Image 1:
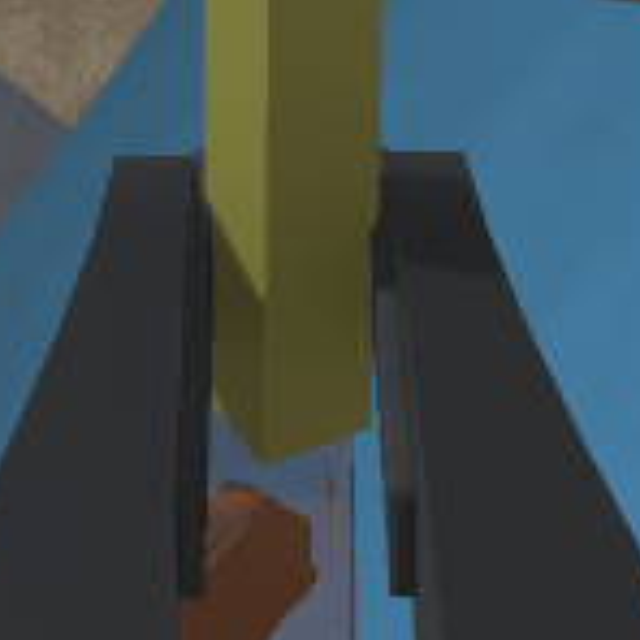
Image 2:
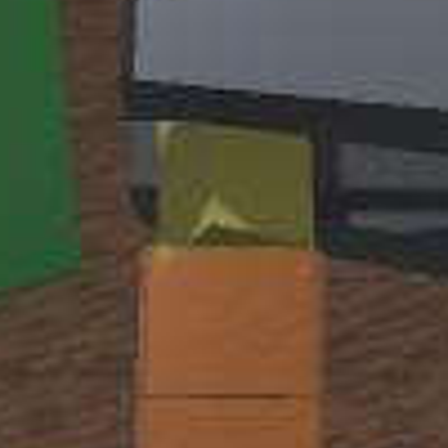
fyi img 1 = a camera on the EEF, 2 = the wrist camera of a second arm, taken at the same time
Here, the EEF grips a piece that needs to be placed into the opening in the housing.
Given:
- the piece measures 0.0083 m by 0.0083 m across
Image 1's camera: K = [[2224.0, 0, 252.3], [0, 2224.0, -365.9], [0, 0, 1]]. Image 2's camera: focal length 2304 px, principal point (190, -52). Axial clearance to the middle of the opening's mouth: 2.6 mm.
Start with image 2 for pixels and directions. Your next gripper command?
Tilt the piece's rear end 2 deg right, pivoting on its tip. Twist it 29 deg clockwise, as seen from its rear end. Move the piece 1.8 mm closer to the camera. Then guide it straight in.

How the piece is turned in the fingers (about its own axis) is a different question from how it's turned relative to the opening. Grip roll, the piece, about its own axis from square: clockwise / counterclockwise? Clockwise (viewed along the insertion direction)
Counterclockwise

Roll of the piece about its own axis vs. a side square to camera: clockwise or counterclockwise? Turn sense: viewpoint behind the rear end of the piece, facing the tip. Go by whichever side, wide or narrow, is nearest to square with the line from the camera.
Counterclockwise
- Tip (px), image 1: (287, 411)
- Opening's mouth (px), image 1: (261, 442)
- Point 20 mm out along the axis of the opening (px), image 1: (255, 193)
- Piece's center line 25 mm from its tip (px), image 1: (292, 85)
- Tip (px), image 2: (236, 258)
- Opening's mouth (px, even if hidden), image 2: (233, 281)
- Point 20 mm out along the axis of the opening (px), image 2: (238, 34)
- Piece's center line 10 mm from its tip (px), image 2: (233, 135)
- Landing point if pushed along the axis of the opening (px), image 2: (235, 291)
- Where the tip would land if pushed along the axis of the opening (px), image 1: (287, 442)

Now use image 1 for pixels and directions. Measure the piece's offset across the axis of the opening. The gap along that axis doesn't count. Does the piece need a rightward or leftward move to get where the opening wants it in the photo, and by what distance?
Leftward, 1.8 mm

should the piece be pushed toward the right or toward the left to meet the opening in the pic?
toward the left
